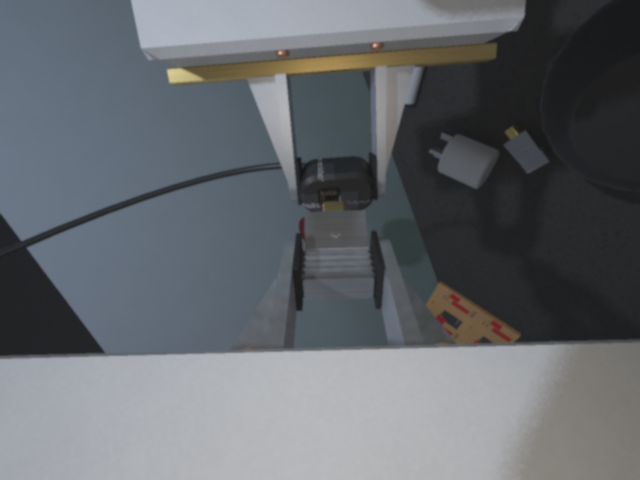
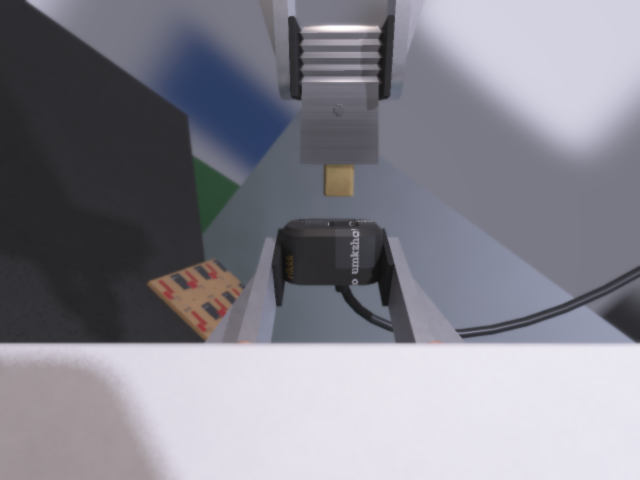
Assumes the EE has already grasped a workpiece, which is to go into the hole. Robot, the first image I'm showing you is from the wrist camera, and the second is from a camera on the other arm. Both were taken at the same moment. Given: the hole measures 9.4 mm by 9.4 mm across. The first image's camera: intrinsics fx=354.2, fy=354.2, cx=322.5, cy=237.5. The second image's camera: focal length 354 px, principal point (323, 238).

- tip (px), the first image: (334, 210)
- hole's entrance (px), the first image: (330, 198)
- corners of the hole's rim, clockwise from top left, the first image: (318, 189), (340, 187), (341, 206), (319, 208)
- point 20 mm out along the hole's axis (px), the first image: (331, 225)
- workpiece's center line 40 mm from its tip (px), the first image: (337, 276)
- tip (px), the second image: (338, 194)
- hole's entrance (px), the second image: (342, 223)
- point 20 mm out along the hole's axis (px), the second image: (343, 159)
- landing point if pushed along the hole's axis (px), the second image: (338, 222)
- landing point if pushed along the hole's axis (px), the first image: (333, 198)
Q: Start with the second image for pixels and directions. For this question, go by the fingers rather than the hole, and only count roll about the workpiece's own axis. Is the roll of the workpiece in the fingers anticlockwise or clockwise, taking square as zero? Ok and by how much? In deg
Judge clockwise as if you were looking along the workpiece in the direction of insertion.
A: 0°
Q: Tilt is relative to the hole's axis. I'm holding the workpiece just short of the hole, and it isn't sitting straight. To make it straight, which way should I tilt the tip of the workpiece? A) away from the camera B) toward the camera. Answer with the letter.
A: B
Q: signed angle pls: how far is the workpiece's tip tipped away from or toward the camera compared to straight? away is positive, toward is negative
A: +2°
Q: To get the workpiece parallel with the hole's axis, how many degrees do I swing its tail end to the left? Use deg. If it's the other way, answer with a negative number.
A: 0
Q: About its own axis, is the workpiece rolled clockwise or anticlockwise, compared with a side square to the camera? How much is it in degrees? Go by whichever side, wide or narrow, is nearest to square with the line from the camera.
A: 0°
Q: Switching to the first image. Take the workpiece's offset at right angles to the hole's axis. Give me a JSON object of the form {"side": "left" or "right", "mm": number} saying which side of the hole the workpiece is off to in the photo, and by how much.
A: {"side": "right", "mm": 1.4}
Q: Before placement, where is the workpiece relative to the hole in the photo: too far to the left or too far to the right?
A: It's too far to the right.
